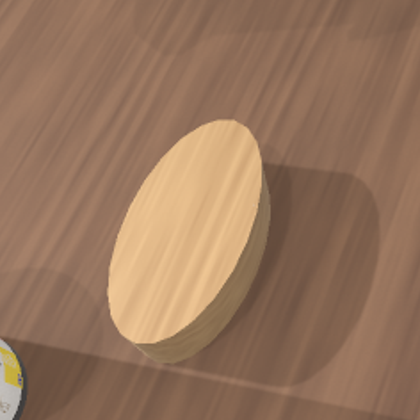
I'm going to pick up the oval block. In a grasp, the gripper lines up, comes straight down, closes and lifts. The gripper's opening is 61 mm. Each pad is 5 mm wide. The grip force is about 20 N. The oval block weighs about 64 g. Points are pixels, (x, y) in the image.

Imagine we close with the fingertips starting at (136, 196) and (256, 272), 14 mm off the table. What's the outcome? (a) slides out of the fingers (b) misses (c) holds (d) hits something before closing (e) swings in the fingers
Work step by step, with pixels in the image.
Way in: clear.
The fingers overlap it by 16 mm from their tips.
Width at the pads: 49 mm
Once gripped, the pads press on it about 10° from head-on.
Weight: about 64 g
Center of mass: (196, 240), 3 mm horizontally from the middle of where it's gripped
The pads can hold that.
Answer: c
